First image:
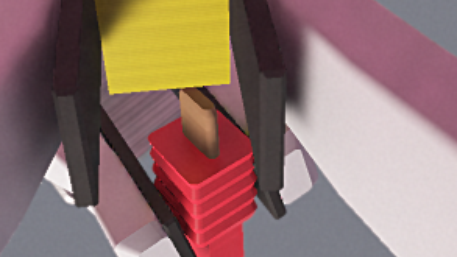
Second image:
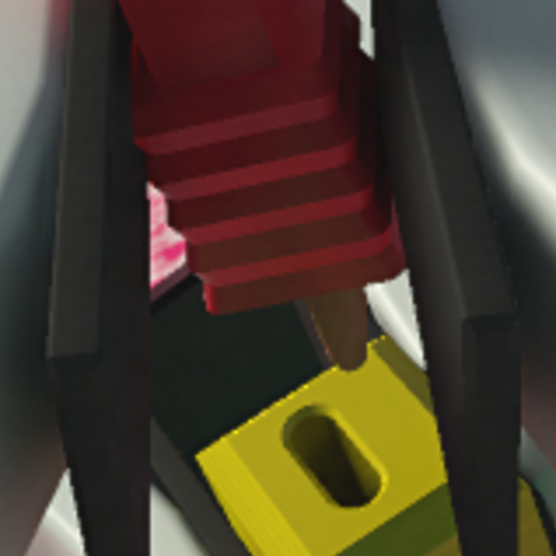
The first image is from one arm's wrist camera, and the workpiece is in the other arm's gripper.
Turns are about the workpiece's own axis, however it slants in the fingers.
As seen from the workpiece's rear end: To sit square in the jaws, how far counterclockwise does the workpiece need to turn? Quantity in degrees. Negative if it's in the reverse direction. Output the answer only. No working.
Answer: 7
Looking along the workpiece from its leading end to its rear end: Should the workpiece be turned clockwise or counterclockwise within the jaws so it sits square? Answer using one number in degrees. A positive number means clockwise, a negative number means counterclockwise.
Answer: 7
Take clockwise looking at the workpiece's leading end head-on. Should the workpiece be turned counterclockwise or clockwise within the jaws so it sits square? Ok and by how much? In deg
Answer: Clockwise, 7 degrees
